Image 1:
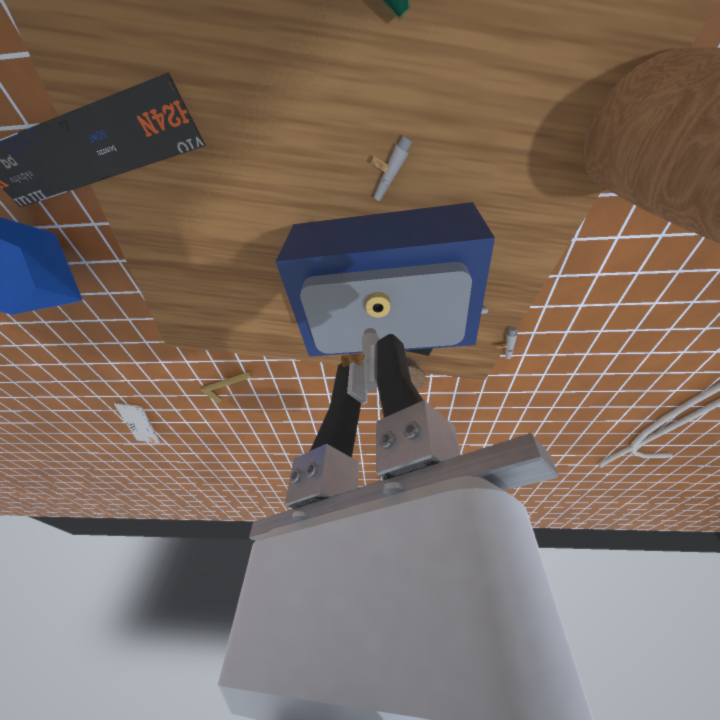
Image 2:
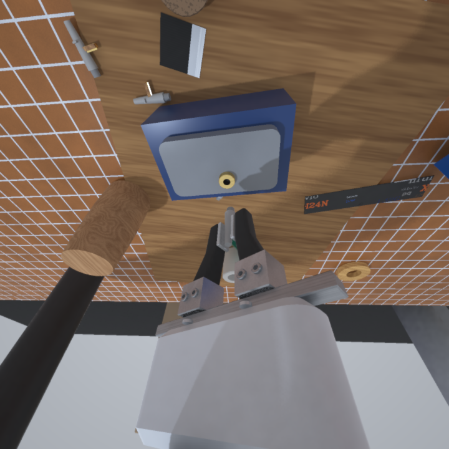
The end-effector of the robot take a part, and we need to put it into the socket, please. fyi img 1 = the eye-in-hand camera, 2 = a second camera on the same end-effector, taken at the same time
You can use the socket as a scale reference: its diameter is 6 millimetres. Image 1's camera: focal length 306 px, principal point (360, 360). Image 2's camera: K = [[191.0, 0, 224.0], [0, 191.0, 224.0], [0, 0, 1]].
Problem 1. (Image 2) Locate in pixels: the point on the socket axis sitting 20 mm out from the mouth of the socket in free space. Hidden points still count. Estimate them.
(225, 197)

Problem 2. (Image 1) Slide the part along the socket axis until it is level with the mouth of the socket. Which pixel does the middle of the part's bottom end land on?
(371, 298)

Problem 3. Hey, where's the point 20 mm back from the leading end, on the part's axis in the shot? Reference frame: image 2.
(229, 229)

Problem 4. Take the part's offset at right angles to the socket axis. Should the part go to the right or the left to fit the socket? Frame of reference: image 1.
It should go to the right.

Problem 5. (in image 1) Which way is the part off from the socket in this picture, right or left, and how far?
Left, 3.7 mm

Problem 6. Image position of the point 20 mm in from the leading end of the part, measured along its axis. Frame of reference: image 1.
(370, 363)

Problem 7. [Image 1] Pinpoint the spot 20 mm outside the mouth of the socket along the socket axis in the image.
(378, 332)

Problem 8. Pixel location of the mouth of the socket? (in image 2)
(226, 182)

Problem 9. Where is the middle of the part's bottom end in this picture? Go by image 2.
(230, 209)

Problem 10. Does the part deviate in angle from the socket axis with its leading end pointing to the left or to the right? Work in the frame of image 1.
left

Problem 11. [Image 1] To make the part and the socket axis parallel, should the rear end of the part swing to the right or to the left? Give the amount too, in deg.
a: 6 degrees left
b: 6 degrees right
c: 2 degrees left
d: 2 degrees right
c

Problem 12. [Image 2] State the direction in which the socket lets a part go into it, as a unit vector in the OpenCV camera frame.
[0.04, -0.71, 0.70]

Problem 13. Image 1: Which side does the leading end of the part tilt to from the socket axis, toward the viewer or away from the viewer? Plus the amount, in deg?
1 degree away

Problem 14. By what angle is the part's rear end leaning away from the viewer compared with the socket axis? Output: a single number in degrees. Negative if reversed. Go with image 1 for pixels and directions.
-1

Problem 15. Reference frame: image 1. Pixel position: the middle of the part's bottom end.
(370, 332)

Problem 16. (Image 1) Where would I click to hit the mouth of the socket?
(378, 308)

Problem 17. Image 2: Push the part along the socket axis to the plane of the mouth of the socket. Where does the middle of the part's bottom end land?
(231, 188)

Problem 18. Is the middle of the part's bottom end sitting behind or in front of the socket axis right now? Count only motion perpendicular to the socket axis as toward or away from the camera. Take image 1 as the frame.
in front

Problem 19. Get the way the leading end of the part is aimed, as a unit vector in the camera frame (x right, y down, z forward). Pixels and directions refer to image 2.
[0.07, -0.73, 0.68]

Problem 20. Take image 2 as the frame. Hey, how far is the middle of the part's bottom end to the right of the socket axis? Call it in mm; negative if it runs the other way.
3.9

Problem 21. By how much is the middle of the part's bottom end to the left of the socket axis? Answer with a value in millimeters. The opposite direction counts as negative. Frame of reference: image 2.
-3.9

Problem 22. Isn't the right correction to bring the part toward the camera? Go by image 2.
Yes

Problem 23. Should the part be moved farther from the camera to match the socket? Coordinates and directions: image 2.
No
